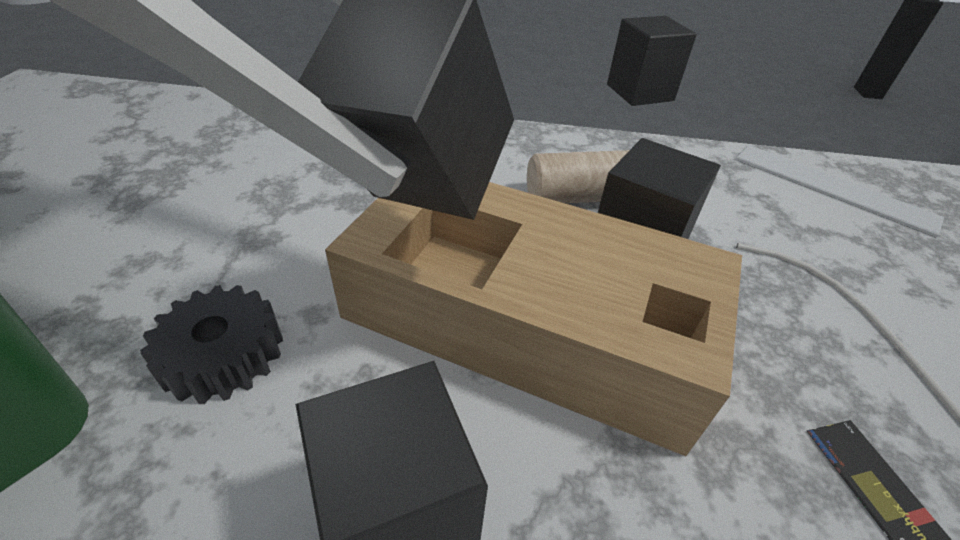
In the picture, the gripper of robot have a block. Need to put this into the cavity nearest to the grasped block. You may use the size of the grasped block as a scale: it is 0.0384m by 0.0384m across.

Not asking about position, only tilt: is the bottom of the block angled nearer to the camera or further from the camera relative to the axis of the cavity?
Further
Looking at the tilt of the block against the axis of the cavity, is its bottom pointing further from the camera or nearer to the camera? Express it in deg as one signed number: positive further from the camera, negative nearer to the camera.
23.6
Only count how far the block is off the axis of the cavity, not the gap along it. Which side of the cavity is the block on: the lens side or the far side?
the lens side
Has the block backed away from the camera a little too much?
No
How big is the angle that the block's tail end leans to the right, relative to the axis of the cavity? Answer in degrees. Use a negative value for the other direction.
-18.5
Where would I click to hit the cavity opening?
(455, 238)
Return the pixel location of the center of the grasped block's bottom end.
(444, 160)
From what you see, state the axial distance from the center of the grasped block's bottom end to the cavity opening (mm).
36 mm
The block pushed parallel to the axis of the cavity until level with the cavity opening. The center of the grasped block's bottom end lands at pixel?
(444, 241)
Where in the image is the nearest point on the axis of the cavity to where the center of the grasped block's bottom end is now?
(456, 157)
